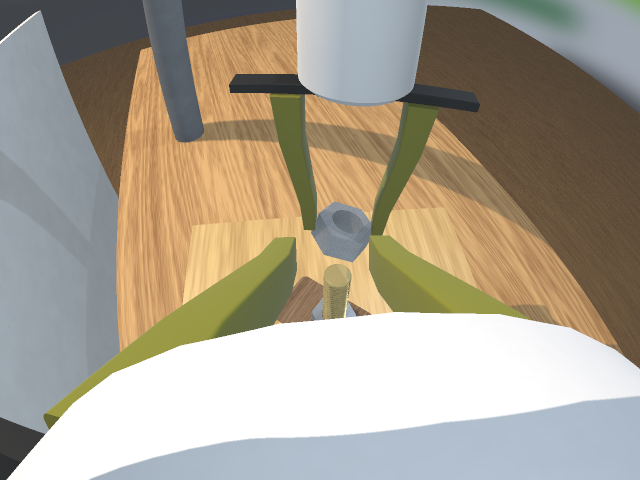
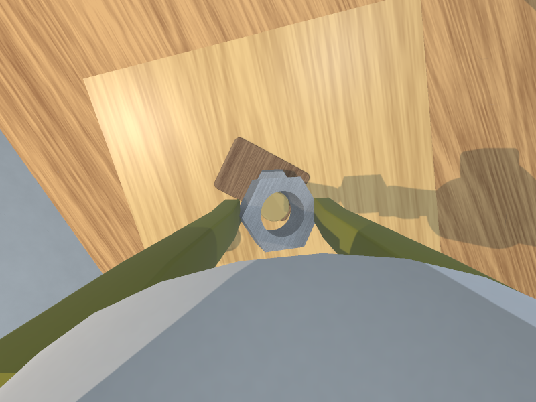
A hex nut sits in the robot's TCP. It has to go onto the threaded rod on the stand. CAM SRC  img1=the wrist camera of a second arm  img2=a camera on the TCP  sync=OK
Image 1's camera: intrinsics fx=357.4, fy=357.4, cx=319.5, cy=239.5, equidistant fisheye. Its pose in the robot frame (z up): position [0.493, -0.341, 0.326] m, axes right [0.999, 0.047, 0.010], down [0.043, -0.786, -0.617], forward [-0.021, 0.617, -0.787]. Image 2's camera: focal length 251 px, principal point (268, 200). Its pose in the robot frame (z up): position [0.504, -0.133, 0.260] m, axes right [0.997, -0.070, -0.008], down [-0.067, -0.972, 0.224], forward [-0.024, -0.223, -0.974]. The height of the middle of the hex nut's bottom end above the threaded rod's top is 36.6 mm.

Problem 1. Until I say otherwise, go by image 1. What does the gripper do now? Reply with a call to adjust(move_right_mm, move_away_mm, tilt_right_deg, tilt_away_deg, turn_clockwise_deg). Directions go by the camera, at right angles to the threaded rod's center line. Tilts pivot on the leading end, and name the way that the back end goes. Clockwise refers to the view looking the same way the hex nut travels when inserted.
adjust(1.7, -7.5, -16, -9, 0)
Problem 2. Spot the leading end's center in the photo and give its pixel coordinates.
(338, 240)
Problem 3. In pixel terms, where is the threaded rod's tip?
(337, 275)
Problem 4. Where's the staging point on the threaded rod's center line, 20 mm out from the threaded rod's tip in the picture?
(339, 261)
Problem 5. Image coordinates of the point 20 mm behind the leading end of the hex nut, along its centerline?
(347, 221)
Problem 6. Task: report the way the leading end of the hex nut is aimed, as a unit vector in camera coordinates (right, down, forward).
[-0.31, 0.68, 0.67]
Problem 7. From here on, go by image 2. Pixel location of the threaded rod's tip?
(274, 207)
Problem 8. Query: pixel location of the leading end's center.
(272, 210)
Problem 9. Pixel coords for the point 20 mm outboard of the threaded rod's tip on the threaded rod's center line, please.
(274, 214)
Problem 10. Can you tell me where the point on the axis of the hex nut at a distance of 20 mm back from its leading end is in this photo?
(282, 213)
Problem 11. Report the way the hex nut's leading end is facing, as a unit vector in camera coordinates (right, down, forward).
[-0.27, -0.06, 0.96]
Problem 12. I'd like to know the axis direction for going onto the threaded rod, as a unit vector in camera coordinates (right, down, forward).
[0.01, -0.22, 0.97]
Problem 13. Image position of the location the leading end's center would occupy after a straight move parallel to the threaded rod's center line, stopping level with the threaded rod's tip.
(271, 197)
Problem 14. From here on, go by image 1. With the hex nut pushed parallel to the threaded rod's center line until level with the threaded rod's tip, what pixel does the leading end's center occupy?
(336, 267)
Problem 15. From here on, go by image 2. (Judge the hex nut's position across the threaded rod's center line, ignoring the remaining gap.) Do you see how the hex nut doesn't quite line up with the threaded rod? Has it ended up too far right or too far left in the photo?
It's ended up too far left.
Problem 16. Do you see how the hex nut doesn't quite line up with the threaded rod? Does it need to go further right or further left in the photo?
It needs to go further right.
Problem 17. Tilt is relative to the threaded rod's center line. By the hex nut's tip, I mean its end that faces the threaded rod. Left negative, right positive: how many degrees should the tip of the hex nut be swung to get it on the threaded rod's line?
16°
